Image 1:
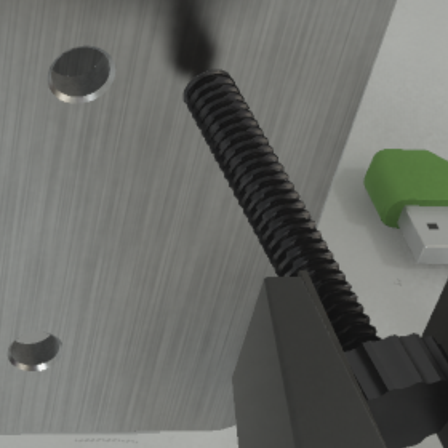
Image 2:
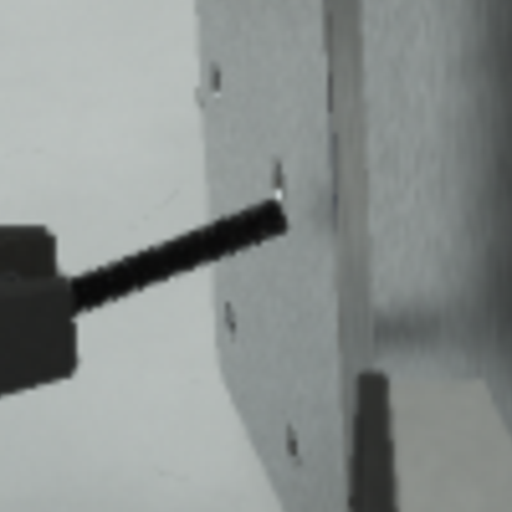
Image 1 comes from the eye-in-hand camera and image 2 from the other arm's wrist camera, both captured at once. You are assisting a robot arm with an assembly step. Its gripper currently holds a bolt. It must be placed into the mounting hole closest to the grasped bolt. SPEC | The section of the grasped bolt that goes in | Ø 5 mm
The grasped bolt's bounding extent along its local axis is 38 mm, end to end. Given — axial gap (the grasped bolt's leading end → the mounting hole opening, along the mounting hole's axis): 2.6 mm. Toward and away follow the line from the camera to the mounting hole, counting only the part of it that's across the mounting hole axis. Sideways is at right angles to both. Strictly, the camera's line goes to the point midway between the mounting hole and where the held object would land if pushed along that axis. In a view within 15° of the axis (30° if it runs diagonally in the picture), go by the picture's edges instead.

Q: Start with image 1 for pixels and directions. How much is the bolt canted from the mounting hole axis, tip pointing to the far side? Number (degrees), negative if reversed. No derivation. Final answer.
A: -14

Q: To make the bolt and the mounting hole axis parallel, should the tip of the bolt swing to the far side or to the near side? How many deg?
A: 14° to the far side

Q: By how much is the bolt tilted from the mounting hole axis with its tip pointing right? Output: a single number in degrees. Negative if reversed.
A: -5
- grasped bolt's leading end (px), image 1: [206, 86]
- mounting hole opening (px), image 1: [81, 75]
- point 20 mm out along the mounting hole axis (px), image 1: [120, 202]
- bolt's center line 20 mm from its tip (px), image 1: [293, 244]
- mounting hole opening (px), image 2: [278, 180]
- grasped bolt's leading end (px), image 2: [280, 215]
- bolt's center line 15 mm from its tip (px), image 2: [171, 258]
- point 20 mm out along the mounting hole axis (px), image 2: [127, 200]
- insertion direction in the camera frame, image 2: [0.98, -0.11, 0.14]
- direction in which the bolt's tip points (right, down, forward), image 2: [0.91, -0.33, 0.25]
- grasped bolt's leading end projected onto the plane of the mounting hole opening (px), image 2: [300, 212]
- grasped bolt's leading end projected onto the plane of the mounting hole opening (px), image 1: [200, 72]

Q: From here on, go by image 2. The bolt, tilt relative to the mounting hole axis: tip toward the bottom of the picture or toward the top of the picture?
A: up

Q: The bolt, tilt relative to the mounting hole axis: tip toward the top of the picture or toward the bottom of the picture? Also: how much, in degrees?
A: 13° up

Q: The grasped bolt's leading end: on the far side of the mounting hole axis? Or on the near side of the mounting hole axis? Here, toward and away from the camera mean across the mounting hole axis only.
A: near side
